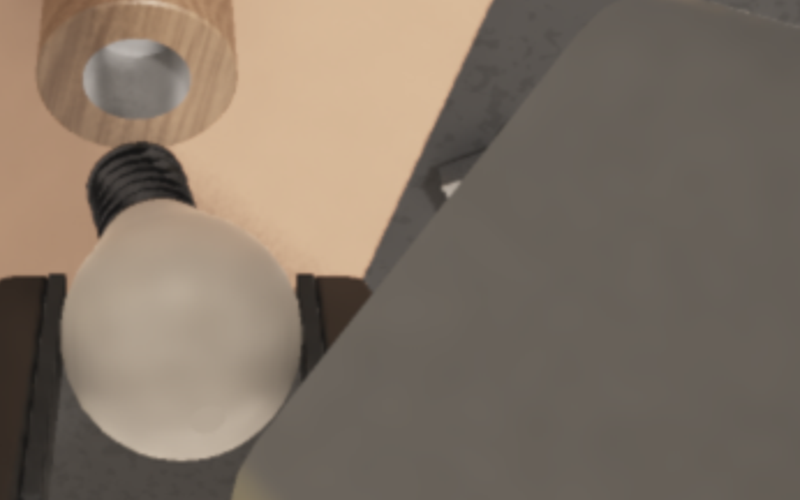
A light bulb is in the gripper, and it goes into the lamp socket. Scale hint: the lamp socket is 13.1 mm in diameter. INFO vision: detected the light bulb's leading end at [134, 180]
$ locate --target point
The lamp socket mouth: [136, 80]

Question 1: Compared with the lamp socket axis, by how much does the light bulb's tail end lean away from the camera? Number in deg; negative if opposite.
-10
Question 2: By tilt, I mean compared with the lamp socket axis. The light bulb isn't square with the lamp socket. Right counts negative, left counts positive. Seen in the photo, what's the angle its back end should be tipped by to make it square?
11°
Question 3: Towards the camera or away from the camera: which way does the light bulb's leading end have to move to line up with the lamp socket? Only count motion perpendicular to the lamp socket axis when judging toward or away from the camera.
Towards
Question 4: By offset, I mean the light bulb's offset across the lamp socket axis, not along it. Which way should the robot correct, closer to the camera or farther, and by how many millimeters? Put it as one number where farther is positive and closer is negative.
-6 mm
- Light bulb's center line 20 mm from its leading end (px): [168, 290]
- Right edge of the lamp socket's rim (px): [190, 80]
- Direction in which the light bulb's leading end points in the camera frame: [-0.21, -0.45, 0.87]
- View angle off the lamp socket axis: 42°
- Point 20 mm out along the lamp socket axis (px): [135, 202]
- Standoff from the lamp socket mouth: 11 mm
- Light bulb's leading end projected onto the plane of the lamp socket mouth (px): [135, 118]
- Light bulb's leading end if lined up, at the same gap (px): [136, 142]
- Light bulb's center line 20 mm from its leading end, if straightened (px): [133, 317]
